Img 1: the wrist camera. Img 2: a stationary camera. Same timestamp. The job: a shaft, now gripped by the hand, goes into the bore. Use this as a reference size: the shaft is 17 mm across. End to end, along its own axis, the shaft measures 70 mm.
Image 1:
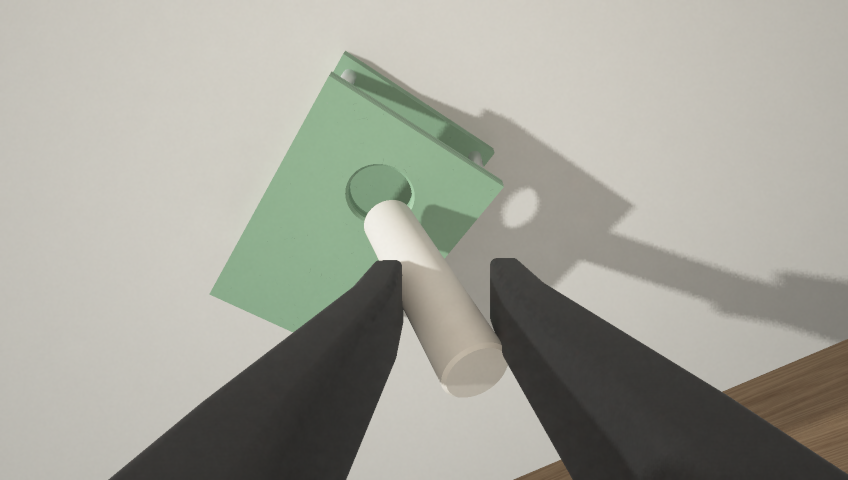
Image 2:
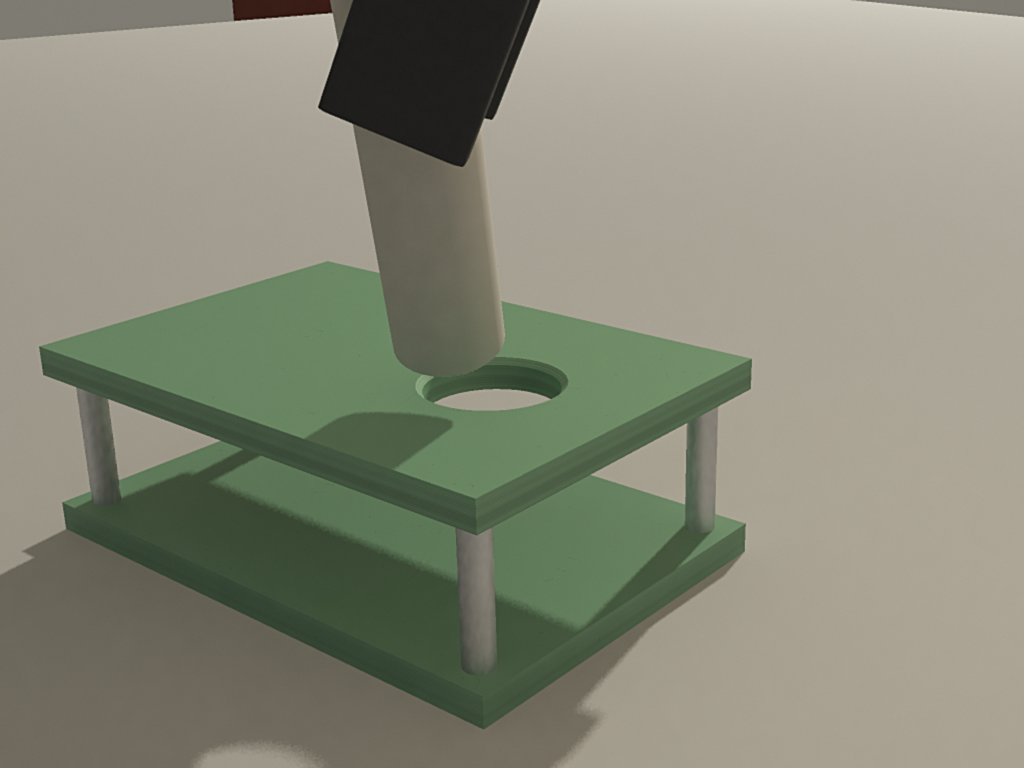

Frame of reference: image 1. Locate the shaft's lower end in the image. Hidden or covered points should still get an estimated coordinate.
(388,221)
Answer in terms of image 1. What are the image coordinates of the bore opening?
(380,196)
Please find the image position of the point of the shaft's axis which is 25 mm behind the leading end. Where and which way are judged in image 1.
(412,262)
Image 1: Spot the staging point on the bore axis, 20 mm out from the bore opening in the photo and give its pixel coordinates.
(374,226)
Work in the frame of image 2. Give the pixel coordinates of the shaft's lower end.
(449,344)
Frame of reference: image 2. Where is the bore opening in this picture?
(491,382)
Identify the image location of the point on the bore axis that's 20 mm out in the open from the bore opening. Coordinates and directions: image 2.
(487,257)
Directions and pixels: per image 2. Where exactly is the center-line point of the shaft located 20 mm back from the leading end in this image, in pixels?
(433,235)
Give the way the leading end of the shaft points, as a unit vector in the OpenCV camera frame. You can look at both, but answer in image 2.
[0.08, 0.75, 0.65]
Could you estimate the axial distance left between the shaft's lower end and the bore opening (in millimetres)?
7
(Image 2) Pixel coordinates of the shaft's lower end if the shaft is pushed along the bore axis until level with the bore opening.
(451,388)
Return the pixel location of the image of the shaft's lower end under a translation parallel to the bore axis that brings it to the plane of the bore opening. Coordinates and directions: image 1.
(389,211)
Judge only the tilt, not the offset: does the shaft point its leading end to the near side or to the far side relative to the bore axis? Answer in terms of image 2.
Far side
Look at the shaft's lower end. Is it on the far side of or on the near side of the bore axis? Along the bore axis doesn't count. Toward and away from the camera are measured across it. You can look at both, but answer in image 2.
Near side
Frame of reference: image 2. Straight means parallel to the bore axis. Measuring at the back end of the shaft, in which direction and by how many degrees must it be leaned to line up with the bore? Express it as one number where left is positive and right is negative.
-4°
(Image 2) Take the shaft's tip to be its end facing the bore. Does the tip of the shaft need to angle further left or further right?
Further left
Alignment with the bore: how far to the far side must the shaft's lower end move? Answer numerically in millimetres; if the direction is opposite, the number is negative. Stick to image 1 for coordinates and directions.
-5
